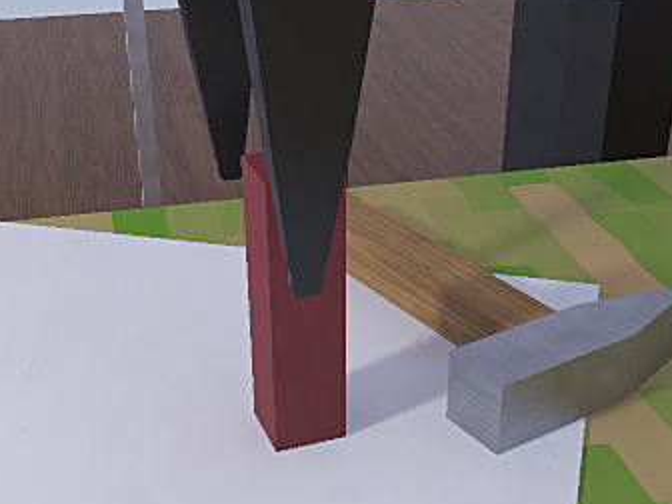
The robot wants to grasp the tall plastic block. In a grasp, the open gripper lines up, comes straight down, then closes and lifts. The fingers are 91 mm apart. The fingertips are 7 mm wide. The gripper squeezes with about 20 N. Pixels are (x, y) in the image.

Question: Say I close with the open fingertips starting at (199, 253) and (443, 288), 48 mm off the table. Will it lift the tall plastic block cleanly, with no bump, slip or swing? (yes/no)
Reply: no
